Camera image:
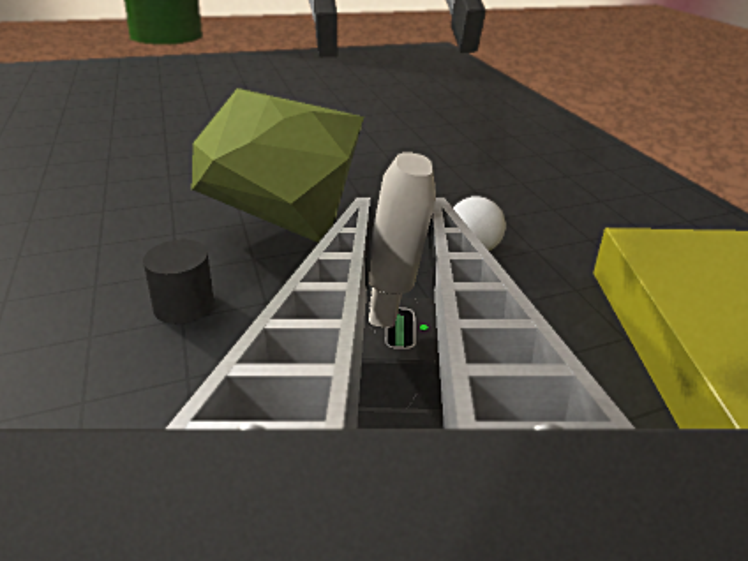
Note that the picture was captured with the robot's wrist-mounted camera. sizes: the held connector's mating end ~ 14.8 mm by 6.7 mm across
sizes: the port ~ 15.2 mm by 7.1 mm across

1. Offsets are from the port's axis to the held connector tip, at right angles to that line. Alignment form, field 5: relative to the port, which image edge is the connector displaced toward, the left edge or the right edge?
Left edge

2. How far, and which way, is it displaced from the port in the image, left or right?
5.1 mm left

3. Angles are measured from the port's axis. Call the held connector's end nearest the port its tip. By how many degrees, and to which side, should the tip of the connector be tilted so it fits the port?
8° to the right

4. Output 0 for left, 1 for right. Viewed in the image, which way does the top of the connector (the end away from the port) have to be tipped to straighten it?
0

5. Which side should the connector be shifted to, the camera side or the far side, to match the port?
The far side, 2.3 mm.

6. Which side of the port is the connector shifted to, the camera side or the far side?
The camera side, 2.3 mm.

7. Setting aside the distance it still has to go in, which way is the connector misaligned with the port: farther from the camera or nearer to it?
Nearer
